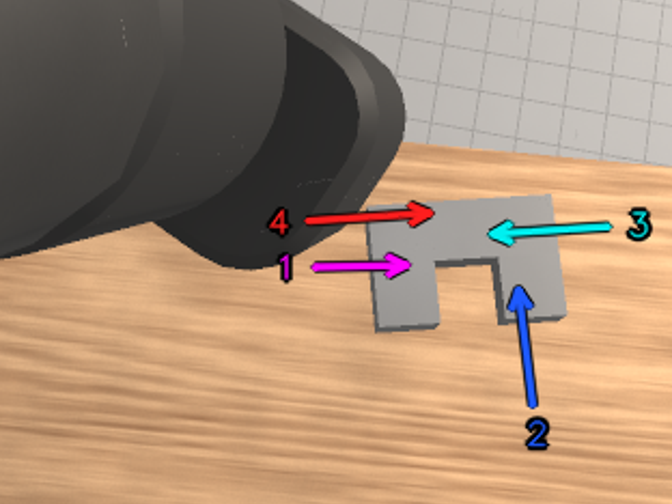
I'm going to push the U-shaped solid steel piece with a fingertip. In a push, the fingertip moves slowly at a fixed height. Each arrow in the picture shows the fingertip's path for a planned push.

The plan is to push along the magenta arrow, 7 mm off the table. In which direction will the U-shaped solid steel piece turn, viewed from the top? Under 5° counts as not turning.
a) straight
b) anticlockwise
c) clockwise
a
